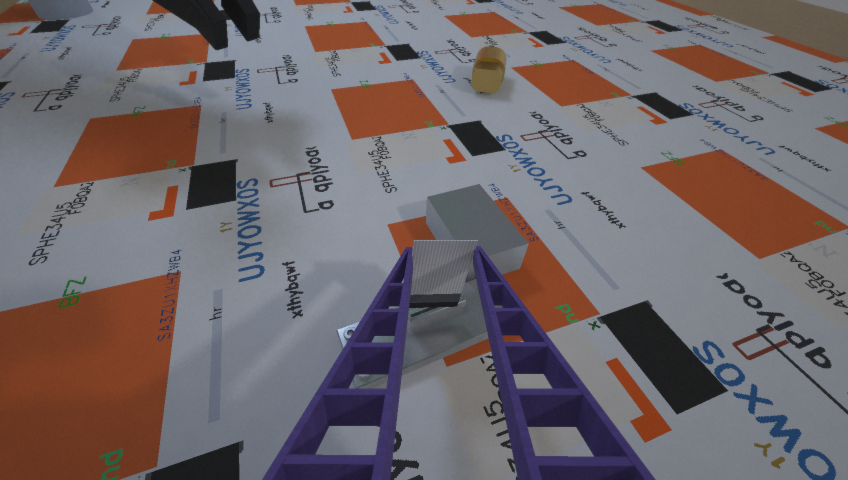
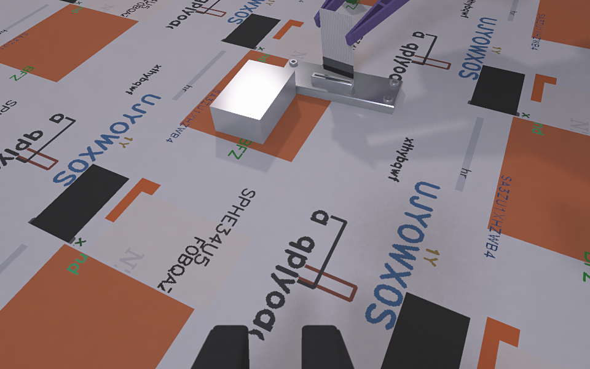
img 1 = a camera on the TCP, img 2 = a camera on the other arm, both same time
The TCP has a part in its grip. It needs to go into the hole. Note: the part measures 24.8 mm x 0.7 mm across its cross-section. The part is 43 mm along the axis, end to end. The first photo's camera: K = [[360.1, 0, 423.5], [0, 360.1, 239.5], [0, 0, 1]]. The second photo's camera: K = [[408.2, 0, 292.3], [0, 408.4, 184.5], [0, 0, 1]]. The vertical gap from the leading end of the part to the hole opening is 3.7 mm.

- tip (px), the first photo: (430, 306)
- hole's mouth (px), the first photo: (436, 306)
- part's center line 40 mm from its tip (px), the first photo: (444, 246)
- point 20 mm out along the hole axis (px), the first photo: (438, 280)
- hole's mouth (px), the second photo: (332, 78)
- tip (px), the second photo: (338, 73)
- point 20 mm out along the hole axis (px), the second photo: (333, 52)
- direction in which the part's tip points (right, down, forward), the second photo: [0.12, 0.66, 0.74]
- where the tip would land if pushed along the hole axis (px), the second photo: (338, 78)
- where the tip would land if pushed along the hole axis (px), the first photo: (430, 311)

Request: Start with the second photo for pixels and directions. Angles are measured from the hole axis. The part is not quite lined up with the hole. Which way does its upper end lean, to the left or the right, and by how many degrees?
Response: To the left, 5°

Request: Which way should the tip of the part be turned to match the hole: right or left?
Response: Left

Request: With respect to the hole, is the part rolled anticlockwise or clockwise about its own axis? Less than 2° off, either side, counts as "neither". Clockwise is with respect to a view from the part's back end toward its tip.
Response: clockwise

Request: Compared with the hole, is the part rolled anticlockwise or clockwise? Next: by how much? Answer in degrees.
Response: clockwise, 18°

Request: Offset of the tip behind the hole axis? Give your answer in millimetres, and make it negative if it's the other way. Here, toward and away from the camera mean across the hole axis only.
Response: 0.4

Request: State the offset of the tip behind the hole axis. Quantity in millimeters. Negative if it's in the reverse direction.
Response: 0.4

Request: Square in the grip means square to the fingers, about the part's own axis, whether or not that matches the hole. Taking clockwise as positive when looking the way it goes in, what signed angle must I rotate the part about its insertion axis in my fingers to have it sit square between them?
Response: 8°

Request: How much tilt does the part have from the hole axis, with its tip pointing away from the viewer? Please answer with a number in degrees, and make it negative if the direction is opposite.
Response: -2

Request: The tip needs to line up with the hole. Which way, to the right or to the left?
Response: left

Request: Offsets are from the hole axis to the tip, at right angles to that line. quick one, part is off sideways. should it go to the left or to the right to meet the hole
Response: to the left

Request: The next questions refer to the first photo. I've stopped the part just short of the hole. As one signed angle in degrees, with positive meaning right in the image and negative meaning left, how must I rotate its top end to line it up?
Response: -5°

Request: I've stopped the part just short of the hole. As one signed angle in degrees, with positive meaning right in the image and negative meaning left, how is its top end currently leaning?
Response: 5°
